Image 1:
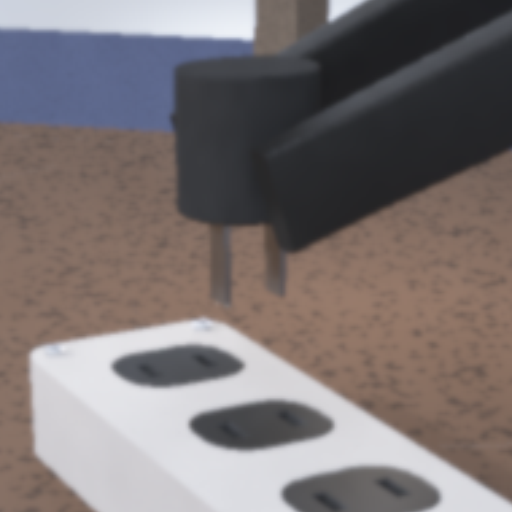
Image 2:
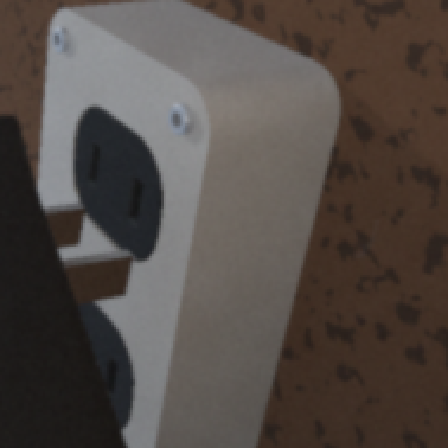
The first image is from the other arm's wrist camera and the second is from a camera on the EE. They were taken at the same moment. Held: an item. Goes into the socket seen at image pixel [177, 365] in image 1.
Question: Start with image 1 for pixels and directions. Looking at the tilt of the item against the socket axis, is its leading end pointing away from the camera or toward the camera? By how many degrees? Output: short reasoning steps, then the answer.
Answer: Leading end at x=248, y=298
30 mm back along its center line: x=247, y=148
If it were straight, that would be at x=251, y=150
The difference has a component of 1.5 px away from the camera
At about 1.22 px/mm, that's 1.5 / 1.22 = 1.2 mm
Its back end leans asin(1.2 / 30) = 2° that way, so its leading end points toward the camera
So: Toward, 2 deg
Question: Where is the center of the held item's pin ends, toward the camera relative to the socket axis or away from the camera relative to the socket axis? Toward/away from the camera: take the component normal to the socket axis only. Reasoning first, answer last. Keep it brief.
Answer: Image 1: leading end at x=248, y=298, socket at x=177, y=365
Image 2: leading end at x=104, y=246, socket at x=113, y=182
Let g be the gap along the axis, d the offset away from image 1's camera, and s the offset to the right in image 1
s ≈ 14.4 mm
In image 1 it looks 13.3 mm out along the axis: 0.94 g + 0.35 d - 0.01 s = 13.3
In image 2 it looks 2.8 mm out along the axis: 0.87 g - 0.43 d - 0.24 s = 2.8
Solving: g = 11.2 mm, d = 8.2 mm
So: Away
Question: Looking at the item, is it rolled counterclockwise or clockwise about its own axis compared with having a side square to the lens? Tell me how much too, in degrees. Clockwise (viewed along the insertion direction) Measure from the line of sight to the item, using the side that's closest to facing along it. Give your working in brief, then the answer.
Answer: Across its leading end, its midline runs from x=217, y=304 to x=278, y=293
Square to the camera, that would run from x=213, y=299 to x=283, y=298
So it's rolled about 29° counterclockwise
So: Counterclockwise, 29 deg
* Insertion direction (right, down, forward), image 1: [0.00, 0.86, 0.50]
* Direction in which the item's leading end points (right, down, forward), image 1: [0.02, 0.88, 0.47]
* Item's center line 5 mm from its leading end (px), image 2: x=72, y=251
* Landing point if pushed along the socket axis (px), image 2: x=173, y=232
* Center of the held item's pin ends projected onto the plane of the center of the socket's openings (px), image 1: x=247, y=351
